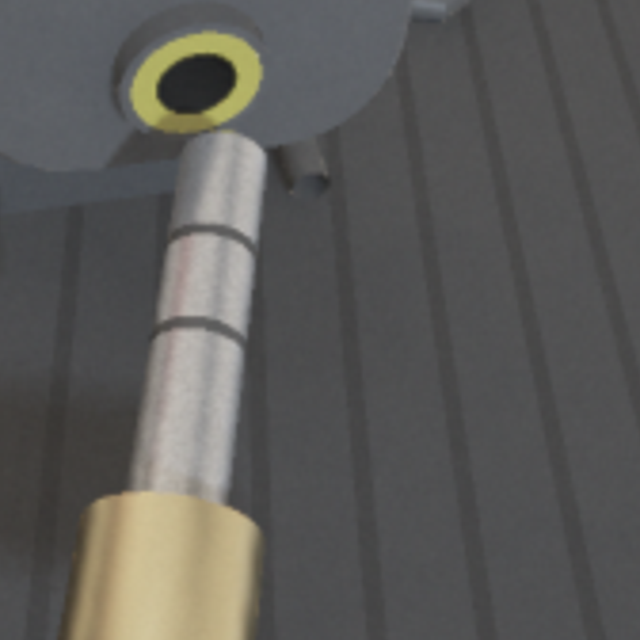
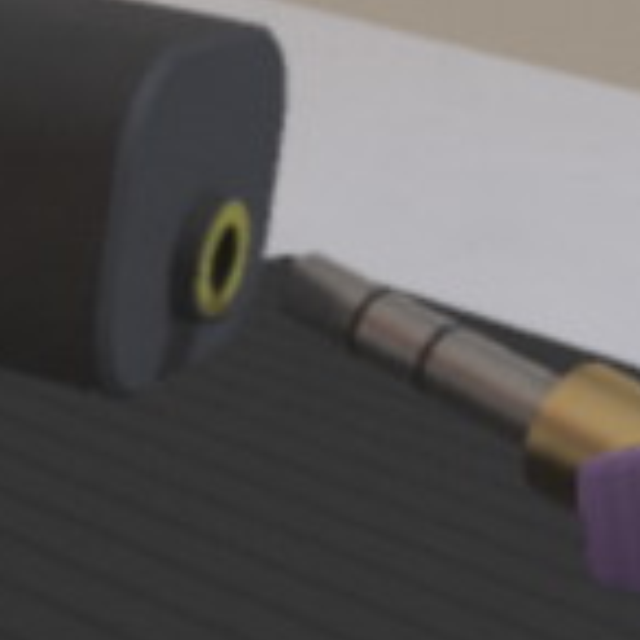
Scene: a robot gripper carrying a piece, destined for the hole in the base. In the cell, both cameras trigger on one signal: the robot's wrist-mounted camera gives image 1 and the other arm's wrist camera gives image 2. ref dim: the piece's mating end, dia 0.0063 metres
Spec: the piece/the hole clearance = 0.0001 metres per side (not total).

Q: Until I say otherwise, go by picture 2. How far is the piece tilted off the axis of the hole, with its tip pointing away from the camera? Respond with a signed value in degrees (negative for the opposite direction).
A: 18
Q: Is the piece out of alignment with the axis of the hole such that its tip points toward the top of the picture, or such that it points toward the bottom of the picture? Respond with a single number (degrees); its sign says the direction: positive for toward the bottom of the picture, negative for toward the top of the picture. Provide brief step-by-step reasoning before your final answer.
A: Tip at (296, 281)
30 mm back along its center line: (568, 427)
If it were straight, that would be at (630, 361)
The difference has a component of 76.9 px toward the bottom of the picture
At about 12.3 px/mm, that's 76.9 / 12.3 = 6.3 mm
Its rear end leans asin(6.3 / 30) = 12° that way, so its tip points toward the top of the picture
=> -12
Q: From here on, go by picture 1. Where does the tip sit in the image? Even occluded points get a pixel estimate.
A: (225, 149)
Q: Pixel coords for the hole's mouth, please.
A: (196, 83)
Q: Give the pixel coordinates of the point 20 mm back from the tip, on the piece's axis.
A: (192, 387)
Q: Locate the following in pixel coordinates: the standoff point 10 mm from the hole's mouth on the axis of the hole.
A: (230, 176)
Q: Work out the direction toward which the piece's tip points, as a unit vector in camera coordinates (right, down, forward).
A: [0.10, -0.75, 0.65]
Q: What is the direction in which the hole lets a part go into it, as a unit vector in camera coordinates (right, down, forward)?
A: [-0.27, -0.67, 0.69]
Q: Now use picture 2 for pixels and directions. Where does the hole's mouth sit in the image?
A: (223, 259)
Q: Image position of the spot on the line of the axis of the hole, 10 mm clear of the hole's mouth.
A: (328, 284)
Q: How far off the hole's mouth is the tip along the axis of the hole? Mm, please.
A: 6.8 mm
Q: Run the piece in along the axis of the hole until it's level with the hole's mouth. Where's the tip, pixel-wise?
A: (225, 263)
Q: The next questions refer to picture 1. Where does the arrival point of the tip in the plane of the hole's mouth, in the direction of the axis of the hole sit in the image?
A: (202, 88)
